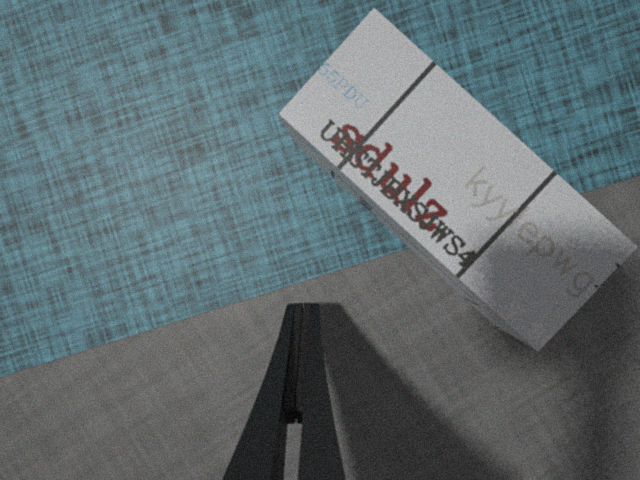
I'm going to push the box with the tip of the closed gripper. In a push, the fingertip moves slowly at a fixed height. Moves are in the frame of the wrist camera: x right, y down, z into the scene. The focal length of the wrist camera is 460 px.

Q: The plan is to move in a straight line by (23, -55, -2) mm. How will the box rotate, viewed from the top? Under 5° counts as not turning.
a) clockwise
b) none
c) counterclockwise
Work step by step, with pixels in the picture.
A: The push goes from (303, 309) to (383, 114).
In the picture, it goes mostly up.
The center of mass is at (440, 186).
The push's line passes left of the center of mass.
Pushing up, left of the center of mass, turns it clockwise.
Answer: a
